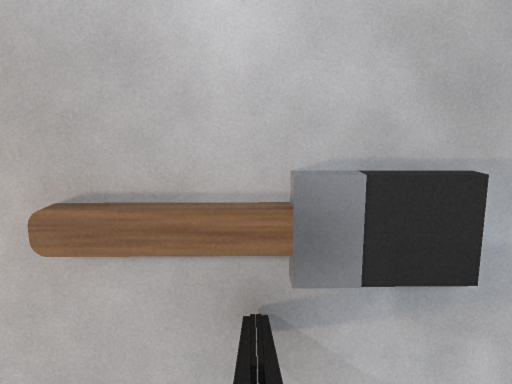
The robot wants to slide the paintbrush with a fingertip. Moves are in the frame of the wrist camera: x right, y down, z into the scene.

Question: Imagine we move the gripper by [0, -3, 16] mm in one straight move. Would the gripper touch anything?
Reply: Yes

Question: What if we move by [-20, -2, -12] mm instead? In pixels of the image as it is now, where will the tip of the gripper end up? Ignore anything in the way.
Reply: [202, 332]
